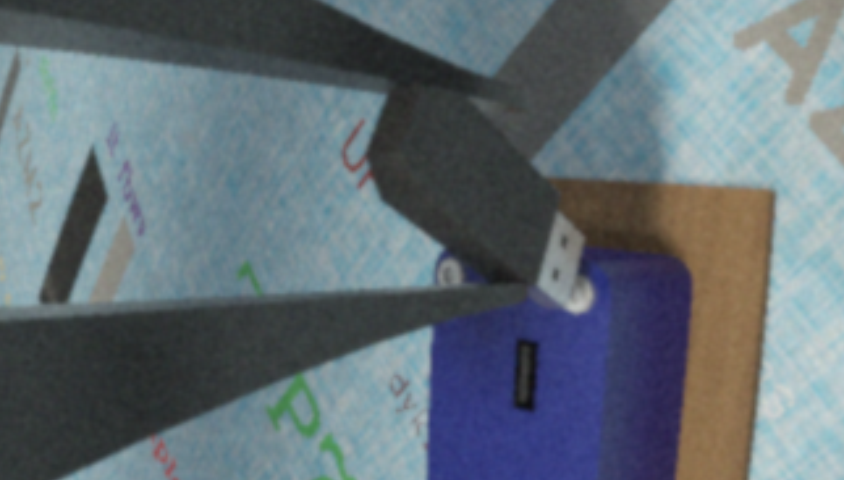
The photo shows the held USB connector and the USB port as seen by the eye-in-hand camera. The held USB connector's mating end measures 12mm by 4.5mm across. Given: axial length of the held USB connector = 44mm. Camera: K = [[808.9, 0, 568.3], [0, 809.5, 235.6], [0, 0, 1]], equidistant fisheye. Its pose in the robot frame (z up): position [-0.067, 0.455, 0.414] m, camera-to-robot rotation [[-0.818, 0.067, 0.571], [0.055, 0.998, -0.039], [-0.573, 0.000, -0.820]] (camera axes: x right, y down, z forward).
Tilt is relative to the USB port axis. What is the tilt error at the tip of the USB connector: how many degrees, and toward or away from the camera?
10.6° away from the camera
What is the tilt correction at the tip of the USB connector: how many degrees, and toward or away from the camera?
10.6° toward the camera
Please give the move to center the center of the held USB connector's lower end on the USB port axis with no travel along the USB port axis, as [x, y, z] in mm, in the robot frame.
[12.8, 17.2, 0.0]
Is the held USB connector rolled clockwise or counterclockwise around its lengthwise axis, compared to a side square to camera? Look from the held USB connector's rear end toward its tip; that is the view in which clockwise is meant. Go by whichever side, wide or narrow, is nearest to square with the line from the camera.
counterclockwise
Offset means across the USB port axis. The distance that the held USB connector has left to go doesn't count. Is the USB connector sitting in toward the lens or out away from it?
in
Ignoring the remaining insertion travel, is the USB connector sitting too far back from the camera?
No.
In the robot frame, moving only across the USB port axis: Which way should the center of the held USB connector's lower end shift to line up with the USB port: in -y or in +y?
+y
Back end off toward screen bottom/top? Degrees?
Toward screen top, 24.0°
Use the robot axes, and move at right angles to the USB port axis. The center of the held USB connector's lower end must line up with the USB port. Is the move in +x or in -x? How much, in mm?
+x, 12.8 mm
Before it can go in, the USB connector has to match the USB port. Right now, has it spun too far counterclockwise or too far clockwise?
counterclockwise
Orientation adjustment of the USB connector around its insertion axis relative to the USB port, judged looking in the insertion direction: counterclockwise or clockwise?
clockwise
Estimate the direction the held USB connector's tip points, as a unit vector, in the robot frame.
[0.12, 0.42, -0.90]
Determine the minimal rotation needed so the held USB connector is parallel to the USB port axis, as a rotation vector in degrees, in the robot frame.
[-25, 7, 0]
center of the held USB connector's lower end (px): (563, 272)
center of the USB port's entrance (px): (525, 375)
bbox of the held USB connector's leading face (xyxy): [542, 237, 585, 309]
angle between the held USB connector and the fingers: 26.1 deg
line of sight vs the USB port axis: 39.1 deg
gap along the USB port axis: 5.1 mm
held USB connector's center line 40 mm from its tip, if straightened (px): (365, 284)
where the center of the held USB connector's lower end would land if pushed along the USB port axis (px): (582, 271)
